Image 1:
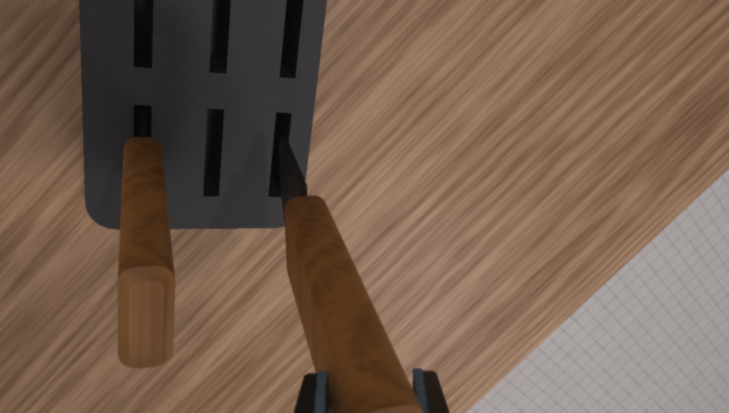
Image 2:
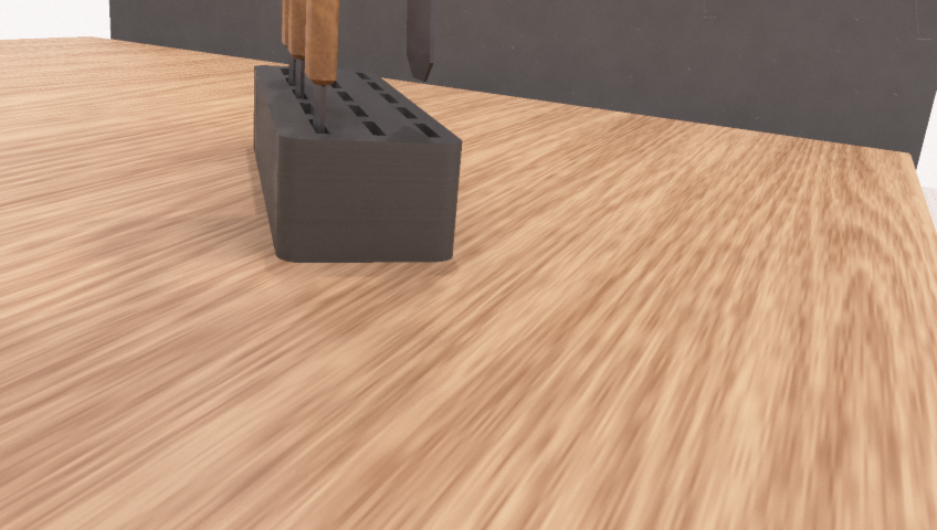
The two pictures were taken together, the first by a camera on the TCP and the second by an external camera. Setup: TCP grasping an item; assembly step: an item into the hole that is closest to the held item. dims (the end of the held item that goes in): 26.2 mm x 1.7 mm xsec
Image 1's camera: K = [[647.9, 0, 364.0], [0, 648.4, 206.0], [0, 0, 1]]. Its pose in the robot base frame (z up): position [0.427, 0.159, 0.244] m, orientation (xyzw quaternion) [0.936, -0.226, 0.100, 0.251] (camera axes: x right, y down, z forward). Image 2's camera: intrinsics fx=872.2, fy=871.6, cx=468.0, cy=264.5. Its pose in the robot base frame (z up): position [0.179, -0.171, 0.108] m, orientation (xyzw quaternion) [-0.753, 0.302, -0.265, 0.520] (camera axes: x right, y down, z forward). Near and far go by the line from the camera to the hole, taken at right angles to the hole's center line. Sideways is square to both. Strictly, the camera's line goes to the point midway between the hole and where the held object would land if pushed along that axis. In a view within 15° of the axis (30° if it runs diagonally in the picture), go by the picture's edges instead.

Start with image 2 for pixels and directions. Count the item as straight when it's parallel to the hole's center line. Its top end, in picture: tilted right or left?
left

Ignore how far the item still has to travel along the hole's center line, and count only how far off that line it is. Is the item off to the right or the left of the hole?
It's off to the left.

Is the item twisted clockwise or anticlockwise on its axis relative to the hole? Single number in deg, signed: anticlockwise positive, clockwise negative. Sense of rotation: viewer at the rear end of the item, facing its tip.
8

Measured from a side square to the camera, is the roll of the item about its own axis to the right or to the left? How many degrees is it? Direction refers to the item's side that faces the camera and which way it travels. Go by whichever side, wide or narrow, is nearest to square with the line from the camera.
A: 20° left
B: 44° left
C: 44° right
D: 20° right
D

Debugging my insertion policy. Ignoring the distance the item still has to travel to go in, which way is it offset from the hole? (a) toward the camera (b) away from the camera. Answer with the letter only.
b

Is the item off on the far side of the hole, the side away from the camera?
Yes
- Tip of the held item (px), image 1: (281, 169)
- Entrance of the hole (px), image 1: (279, 156)
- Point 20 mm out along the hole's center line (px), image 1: (292, 179)
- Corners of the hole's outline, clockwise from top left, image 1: (276, 112), (291, 113), (283, 197), (268, 197)
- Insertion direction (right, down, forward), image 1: [-0.30, -0.42, 0.85]
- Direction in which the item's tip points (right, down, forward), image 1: [-0.25, -0.43, 0.87]
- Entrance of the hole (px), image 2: (426, 130)
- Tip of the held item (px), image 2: (419, 79)
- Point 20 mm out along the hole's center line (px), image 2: (430, 79)
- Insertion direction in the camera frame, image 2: [-0.09, 0.94, 0.32]
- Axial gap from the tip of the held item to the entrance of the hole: 19.4 mm
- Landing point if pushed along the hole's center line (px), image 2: (416, 128)
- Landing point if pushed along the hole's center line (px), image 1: (269, 146)

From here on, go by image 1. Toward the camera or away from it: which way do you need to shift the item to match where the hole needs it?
Away

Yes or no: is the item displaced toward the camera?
Yes

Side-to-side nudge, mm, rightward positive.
1.5 mm

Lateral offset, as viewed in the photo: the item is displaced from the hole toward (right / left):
Left
